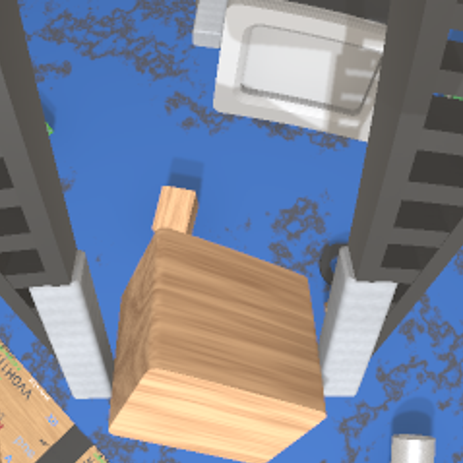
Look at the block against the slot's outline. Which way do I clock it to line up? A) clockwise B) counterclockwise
B
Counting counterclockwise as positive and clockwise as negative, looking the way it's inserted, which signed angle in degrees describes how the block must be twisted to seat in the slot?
19.1°
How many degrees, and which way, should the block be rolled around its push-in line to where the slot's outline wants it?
19.1° counterclockwise.
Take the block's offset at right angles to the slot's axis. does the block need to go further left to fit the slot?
no
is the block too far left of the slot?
yes
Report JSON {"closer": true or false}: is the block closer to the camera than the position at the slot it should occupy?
{"closer": false}
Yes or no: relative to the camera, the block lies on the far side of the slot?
Yes
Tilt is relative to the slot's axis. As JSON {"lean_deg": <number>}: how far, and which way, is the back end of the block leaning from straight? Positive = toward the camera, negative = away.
{"lean_deg": 12.0}
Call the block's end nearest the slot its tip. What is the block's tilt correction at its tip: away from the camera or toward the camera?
The tip needs 12.0° toward the camera.
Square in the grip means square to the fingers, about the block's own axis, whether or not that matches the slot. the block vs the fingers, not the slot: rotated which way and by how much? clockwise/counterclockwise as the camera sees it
clockwise, 26.5°
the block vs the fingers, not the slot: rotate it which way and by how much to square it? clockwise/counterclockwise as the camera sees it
counterclockwise, 26.5°
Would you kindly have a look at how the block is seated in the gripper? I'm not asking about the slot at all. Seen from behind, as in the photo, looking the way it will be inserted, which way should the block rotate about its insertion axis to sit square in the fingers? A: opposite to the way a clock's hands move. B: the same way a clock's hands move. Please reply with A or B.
A
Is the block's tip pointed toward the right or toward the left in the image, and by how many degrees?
Toward the left, 7.3°
